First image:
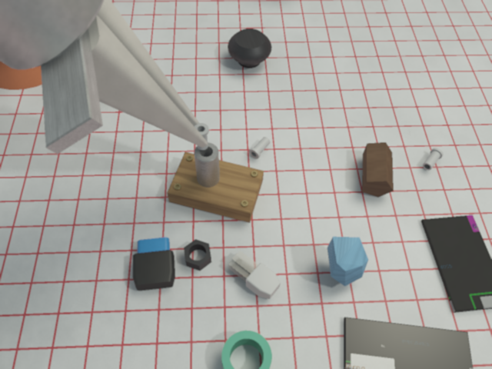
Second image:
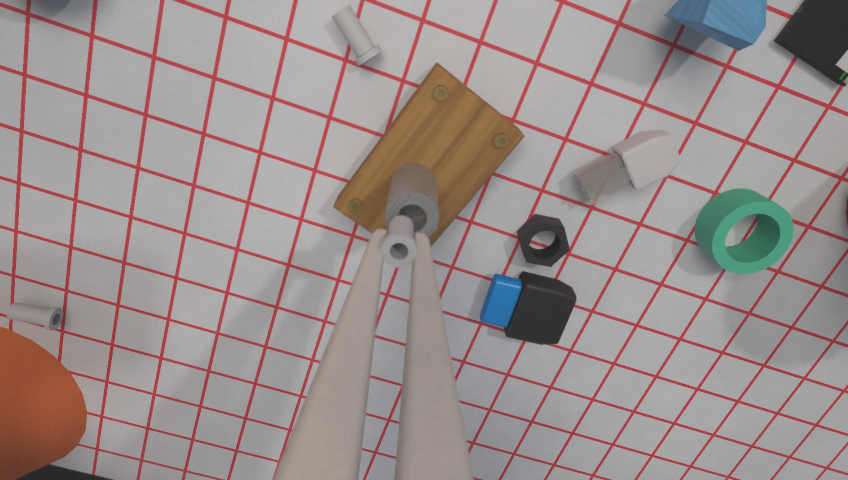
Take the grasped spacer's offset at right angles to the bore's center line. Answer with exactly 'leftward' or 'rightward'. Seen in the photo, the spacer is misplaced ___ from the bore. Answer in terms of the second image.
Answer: leftward
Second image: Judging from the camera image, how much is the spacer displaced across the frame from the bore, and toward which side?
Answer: 2.7 mm toward the left
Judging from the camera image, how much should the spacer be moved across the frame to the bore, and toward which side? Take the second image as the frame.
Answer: 2.7 mm toward the right
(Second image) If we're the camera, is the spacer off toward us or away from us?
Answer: away from us
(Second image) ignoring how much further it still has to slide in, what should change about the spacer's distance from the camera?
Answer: make it closer
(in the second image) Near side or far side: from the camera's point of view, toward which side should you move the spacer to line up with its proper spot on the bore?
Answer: Near side
